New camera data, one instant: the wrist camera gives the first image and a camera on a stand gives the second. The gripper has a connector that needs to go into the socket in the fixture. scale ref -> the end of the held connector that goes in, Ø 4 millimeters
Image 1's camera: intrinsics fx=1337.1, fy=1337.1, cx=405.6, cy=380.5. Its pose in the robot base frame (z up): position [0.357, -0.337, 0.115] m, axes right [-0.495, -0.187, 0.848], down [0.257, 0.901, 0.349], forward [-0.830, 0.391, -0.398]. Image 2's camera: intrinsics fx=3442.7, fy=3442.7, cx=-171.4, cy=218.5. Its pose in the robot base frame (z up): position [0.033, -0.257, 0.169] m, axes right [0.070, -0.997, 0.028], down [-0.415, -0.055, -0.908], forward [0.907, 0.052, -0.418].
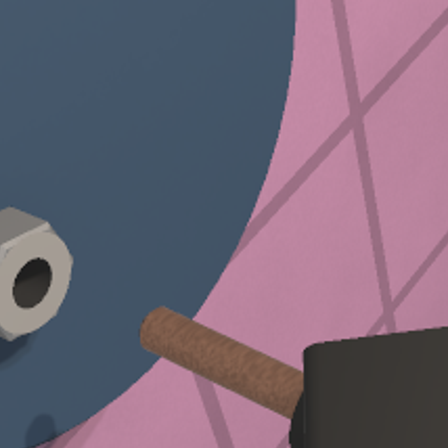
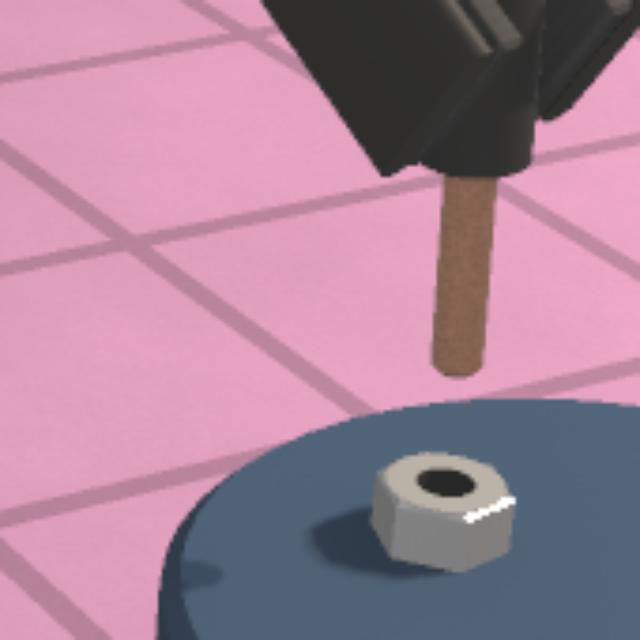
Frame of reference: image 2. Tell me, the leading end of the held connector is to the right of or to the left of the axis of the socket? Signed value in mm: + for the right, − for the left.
-0.2
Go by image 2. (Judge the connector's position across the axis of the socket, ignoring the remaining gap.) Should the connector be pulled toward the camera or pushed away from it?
pushed
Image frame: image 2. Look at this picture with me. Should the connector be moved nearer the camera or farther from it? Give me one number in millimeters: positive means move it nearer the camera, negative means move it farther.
-2.6 mm
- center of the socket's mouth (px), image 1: (32, 283)
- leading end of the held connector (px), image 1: (150, 325)
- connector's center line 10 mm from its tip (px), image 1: (242, 369)
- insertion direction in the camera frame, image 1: [-0.85, -0.35, 0.40]
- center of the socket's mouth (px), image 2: (445, 483)
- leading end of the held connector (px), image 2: (456, 369)
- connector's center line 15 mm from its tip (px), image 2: (469, 191)
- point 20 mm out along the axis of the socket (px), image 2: (472, 253)
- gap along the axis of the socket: 11.3 mm
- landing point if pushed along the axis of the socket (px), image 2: (441, 498)
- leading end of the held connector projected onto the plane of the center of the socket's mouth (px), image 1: (52, 283)
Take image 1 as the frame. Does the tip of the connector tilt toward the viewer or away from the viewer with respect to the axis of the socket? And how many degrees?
1° toward
